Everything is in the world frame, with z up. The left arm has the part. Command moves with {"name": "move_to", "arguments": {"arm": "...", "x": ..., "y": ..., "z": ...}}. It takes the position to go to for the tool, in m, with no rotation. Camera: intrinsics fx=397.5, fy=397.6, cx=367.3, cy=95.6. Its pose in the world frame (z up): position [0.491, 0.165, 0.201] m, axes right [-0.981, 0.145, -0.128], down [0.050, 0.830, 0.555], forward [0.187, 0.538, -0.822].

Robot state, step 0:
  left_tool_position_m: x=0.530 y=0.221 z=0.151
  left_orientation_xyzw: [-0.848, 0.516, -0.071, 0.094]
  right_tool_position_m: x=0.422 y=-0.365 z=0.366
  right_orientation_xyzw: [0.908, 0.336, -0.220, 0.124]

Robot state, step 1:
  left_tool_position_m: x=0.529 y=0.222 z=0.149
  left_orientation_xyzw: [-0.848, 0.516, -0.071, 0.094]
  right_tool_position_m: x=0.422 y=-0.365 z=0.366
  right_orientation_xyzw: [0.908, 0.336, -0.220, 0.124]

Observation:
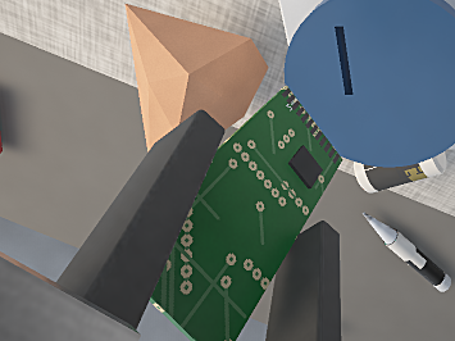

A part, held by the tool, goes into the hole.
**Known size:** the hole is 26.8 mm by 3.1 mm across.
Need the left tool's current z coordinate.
0.149 m

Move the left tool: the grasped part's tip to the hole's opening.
{"name": "move_to", "arguments": {"arm": "left", "x": 0.529, "y": 0.226, "z": 0.107}}

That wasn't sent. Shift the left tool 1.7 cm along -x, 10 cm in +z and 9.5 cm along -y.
{"name": "move_to", "arguments": {"arm": "left", "x": 0.512, "y": 0.127, "z": 0.249}}
